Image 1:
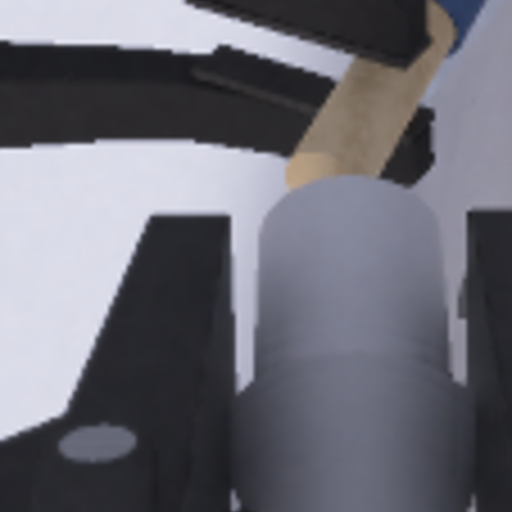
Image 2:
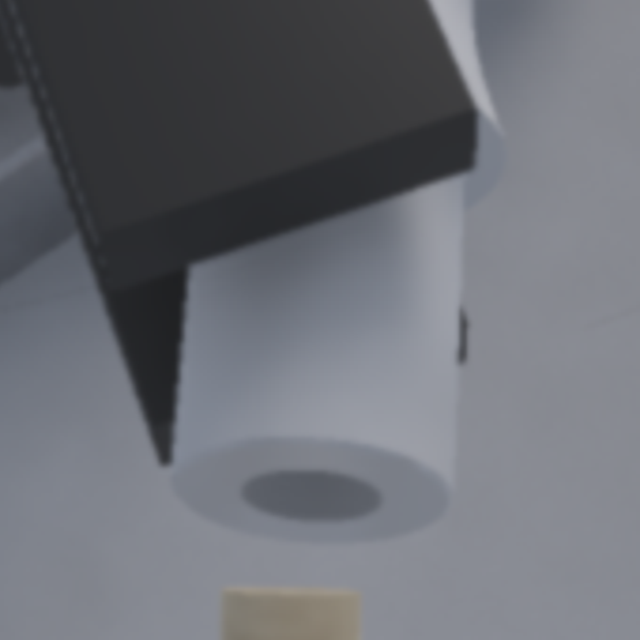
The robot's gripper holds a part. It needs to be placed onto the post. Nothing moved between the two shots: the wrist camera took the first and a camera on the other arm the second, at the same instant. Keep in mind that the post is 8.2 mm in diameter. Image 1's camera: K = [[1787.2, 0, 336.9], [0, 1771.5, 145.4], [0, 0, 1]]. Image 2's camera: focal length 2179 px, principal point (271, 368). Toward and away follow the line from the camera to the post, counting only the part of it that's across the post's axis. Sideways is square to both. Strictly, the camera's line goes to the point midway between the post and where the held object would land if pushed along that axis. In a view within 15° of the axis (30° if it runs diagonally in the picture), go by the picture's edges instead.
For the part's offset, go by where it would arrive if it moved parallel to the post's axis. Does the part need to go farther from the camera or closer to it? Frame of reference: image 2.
Closer to the camera, by 4.7 mm.
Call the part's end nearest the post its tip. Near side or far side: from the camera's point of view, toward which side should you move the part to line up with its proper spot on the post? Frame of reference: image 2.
Near side
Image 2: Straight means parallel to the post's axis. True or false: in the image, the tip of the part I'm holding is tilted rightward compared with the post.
False
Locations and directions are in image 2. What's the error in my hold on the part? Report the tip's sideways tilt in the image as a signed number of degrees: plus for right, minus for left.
-2°
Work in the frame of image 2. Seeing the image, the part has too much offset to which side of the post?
The right
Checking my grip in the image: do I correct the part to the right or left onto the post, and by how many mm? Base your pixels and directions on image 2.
Left, 1.1 mm
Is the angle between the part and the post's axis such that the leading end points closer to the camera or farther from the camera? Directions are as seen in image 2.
closer
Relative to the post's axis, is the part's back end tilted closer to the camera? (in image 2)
no
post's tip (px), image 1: (323, 185)
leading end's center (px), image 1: (350, 240)
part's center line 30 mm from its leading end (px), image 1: (354, 501)
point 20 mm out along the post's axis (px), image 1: (239, 327)
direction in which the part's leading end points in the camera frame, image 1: [-0.01, -0.67, 0.75]
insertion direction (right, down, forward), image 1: [0.37, -0.61, 0.70]
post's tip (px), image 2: (291, 590)
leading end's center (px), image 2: (311, 496)
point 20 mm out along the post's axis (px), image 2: (299, 246)
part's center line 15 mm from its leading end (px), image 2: (325, 274)
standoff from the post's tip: 5.4 mm
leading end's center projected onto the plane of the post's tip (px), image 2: (309, 586)
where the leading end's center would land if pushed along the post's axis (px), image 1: (370, 203)
